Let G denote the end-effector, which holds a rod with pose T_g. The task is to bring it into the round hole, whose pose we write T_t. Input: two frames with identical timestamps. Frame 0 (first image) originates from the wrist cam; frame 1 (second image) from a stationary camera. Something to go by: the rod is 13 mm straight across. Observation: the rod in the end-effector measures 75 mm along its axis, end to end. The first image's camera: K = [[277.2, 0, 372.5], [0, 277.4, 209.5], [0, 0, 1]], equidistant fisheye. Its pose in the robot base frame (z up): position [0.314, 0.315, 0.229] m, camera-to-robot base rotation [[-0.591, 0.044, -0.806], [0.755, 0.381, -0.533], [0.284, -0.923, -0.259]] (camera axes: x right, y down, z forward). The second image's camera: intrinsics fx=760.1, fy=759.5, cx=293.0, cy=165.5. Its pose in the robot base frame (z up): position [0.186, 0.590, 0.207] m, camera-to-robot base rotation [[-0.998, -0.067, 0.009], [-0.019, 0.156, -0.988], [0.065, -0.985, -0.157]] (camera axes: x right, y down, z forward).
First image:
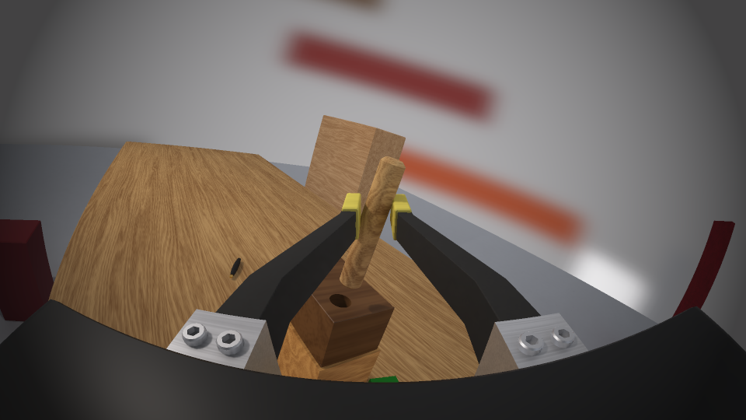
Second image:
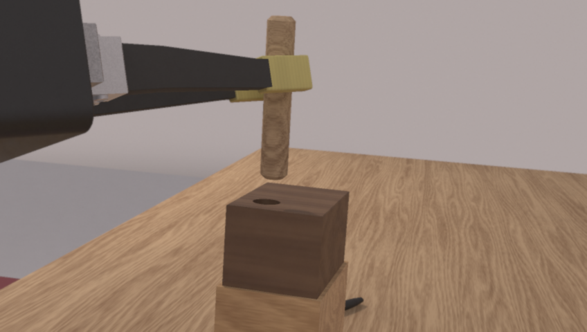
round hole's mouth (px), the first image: (340, 300)
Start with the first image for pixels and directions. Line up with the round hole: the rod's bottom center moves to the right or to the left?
left
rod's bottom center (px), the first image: (349, 284)
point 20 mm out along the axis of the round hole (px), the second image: (269, 160)
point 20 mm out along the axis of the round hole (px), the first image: (348, 272)
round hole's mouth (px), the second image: (266, 201)
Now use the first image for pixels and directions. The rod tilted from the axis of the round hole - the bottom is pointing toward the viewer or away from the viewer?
away
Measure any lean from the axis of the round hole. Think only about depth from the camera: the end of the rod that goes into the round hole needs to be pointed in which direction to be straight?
Toward the camera
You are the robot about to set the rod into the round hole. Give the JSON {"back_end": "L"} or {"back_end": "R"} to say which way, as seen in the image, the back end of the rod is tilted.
{"back_end": "R"}
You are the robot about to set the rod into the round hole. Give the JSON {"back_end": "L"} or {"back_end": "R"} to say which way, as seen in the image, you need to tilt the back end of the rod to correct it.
{"back_end": "L"}
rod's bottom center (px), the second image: (273, 177)
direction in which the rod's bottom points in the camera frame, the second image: [-0.05, 0.98, 0.21]
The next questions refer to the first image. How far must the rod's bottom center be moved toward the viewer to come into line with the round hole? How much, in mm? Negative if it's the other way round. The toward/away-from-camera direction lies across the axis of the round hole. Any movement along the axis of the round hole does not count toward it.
1.7
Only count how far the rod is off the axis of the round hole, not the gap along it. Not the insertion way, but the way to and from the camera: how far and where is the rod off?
1.7 mm too far from the camera
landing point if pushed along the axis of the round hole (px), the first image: (344, 300)
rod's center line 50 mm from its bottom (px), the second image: (278, 71)
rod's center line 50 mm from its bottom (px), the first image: (378, 205)
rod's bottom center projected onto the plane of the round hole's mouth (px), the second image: (272, 202)
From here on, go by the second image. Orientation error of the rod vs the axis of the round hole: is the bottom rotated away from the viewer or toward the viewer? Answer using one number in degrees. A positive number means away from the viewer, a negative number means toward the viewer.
3
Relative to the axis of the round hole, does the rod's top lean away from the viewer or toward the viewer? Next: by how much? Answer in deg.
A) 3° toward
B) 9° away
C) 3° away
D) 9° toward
A
